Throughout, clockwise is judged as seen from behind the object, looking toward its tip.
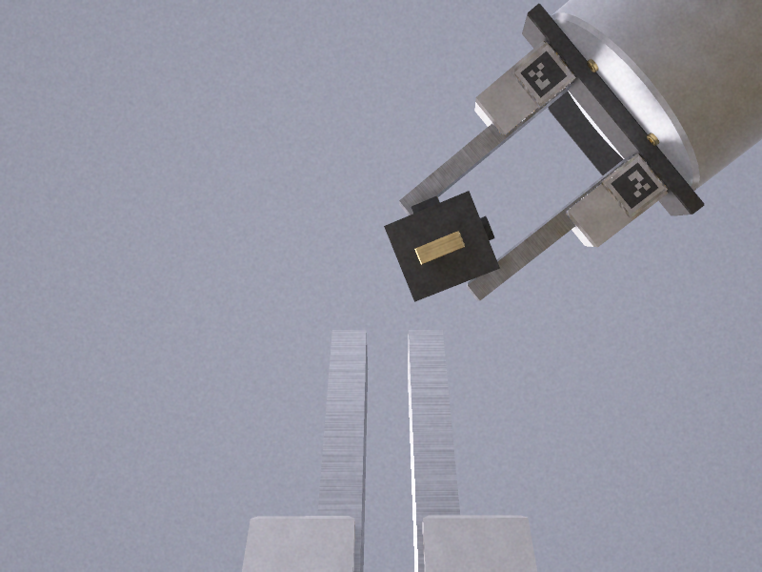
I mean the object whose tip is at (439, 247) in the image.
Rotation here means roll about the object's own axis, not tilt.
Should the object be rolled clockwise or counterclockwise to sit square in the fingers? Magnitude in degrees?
clockwise, 17°
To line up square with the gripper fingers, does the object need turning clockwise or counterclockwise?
clockwise
